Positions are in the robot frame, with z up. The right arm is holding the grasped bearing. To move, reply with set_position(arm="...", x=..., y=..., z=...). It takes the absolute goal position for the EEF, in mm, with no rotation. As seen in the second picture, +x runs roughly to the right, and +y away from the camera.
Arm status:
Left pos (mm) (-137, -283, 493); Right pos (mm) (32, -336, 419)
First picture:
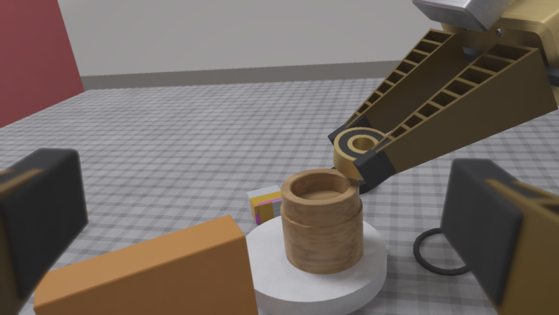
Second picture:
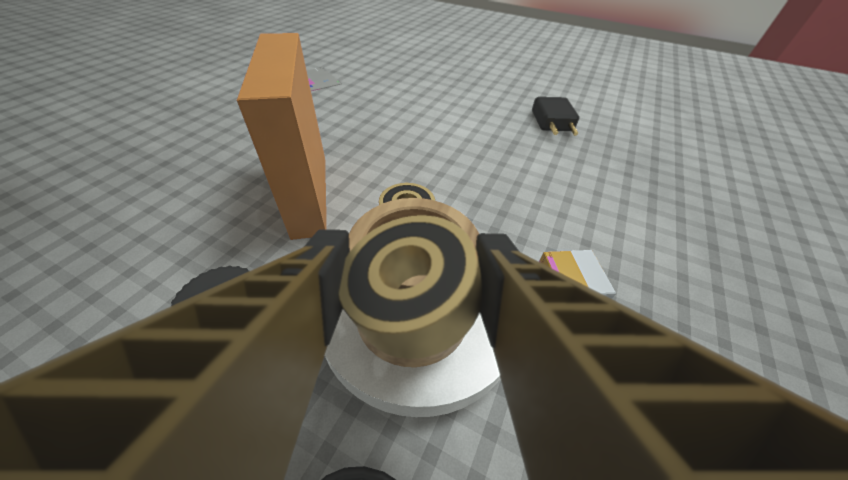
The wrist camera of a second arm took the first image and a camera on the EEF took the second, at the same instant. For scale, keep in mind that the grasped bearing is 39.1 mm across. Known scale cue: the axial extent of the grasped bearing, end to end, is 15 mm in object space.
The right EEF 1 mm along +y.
set_position(arm="right", x=32, y=-335, z=419)
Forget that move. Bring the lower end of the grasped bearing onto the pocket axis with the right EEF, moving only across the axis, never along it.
set_position(arm="right", x=26, y=-305, z=419)
